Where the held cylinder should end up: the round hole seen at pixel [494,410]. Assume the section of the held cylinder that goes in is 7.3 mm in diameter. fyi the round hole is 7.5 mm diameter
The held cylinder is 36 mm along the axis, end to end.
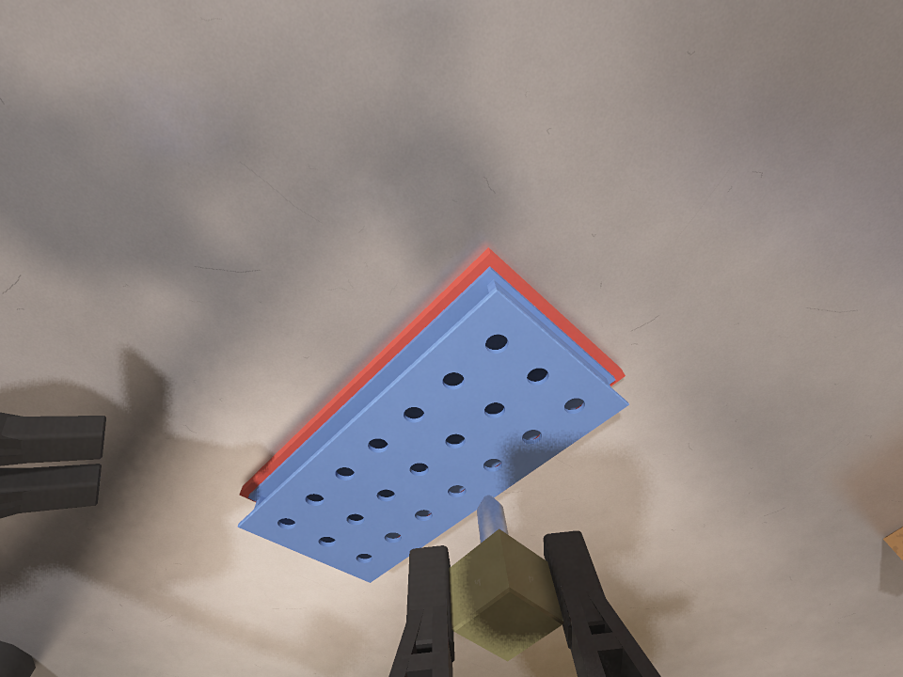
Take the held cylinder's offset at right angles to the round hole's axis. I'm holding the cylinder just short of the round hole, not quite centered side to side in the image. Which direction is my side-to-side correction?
Rightward.

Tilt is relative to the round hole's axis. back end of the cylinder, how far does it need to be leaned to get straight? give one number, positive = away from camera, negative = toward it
+9°

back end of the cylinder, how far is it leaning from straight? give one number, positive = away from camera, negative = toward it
-9°

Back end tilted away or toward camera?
toward

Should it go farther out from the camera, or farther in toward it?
Farther out from the camera, 6.8 mm.

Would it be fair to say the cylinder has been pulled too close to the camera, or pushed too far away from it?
pulled

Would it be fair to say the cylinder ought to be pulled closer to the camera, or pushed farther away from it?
pushed
